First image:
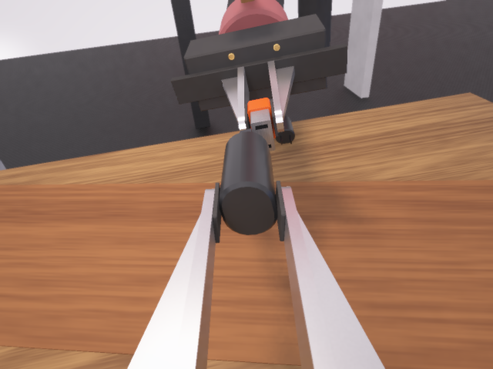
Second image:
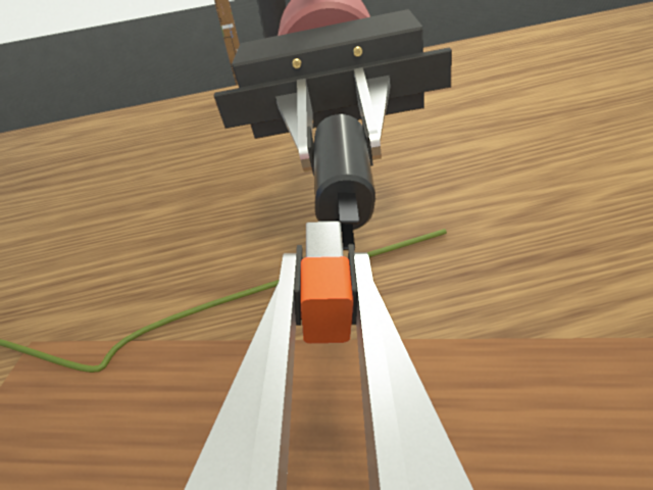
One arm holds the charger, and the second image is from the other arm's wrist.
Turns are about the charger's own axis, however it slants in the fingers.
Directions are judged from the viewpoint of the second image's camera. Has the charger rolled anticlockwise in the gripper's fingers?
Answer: no
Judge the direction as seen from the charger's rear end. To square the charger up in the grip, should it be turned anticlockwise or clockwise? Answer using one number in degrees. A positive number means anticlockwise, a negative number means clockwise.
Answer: -12
